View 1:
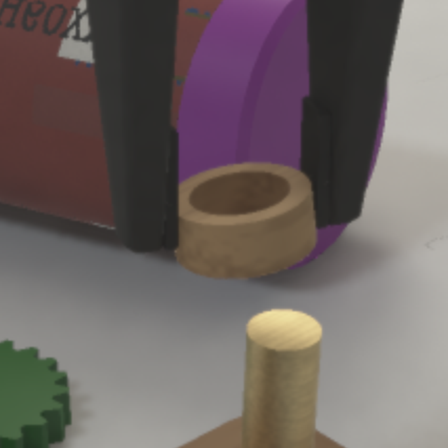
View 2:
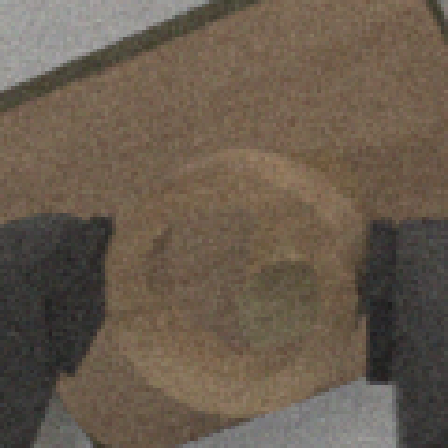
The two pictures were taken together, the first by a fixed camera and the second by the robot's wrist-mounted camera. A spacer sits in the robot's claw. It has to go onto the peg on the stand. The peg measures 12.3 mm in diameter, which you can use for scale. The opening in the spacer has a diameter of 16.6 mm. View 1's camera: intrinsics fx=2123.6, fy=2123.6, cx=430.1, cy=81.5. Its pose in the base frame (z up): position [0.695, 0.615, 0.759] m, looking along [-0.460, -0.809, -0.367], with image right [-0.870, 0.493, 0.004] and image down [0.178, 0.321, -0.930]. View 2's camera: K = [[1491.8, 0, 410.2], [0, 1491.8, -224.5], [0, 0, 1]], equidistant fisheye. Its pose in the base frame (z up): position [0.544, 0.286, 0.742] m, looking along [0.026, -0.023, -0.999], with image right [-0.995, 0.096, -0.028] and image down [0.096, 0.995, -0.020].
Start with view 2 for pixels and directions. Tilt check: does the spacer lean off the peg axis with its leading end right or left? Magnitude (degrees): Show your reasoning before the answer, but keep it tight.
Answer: Leading end at (251, 266)
10 mm back along its center line: (227, 297)
If it were straight, that would be at (241, 310)
The difference has a component of 16.2 px left
At about 11.35 px/mm, that's 16.2 / 11.35 = 1.4 mm
Its tail end leans asin(1.4 / 10) = 8° that way, so its leading end points right
=> right, 8°
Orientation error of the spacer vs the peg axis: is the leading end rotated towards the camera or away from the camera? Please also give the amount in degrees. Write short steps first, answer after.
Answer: Leading end at (251, 266)
10 mm back along its center line: (227, 297)
If it were straight, that would be at (241, 310)
The difference has a component of 9.2 px towards the camera
At about 10.04 px/mm, that's 9.2 / 10.04 = 0.9 mm
Its tail end leans asin(0.9 / 10) = 5° that way, so its leading end points away from the camera
=> away, 5°
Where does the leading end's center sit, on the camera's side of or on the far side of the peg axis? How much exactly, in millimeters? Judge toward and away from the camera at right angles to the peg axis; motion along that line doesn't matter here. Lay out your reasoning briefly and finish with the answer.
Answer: View 2: leading end at (251, 266), peg at (297, 314)
View 1: leading end at (246, 246), peg at (284, 329)
Let g be the gap along the axis, d the offset away from view 2's camera, and s the offset to the right in view 2
s ≈ -5.3 mm
In view 2 it looks -3.9 mm out along the axis: 0.43 g + 0.9 d + 0.04 s = -3.9
In view 1 it looks 13.2 mm out along the axis: 0.84 g - 0.52 d + 0.11 s = 13.2
Solving: g = 10.7 mm, d = -9.2 mm
=> camera's side, 9.2 mm
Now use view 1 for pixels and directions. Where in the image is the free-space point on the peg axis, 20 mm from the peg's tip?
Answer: (290, 222)
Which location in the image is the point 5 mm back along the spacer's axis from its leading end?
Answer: (243, 219)
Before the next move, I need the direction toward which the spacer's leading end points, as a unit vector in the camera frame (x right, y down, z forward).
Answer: [0.08, 0.92, 0.38]
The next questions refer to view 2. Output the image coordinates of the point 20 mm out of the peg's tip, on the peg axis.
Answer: (284, 404)
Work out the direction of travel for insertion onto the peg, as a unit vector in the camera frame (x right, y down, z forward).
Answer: [-0.01, -0.08, 1.00]
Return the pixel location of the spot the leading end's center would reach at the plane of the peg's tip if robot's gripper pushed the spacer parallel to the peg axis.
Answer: (260, 226)
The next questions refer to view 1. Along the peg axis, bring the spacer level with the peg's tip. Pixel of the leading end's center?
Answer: (243, 302)
